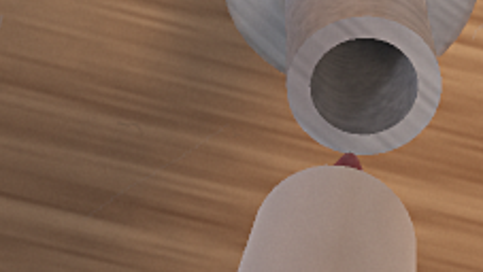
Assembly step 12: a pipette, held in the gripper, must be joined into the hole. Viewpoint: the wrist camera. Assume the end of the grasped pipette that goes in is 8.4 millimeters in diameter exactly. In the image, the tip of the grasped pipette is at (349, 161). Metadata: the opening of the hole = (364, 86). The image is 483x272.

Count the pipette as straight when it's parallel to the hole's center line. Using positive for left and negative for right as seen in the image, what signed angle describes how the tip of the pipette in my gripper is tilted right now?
-5°
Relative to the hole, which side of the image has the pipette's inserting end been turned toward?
Right
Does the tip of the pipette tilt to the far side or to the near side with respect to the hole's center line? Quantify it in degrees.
far side, 14°
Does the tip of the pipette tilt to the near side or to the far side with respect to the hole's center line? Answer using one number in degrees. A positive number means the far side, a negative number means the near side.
+14
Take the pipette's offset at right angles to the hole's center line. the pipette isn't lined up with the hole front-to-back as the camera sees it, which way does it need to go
forward, toward the camera
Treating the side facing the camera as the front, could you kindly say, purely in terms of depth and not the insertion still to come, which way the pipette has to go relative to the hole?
Toward the front
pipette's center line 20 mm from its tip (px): (334, 242)
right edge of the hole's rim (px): (417, 81)
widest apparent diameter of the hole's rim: 108 px
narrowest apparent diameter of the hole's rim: 96 px
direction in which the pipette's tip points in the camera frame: [0.11, -0.06, 0.99]
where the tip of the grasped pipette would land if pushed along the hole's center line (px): (348, 144)
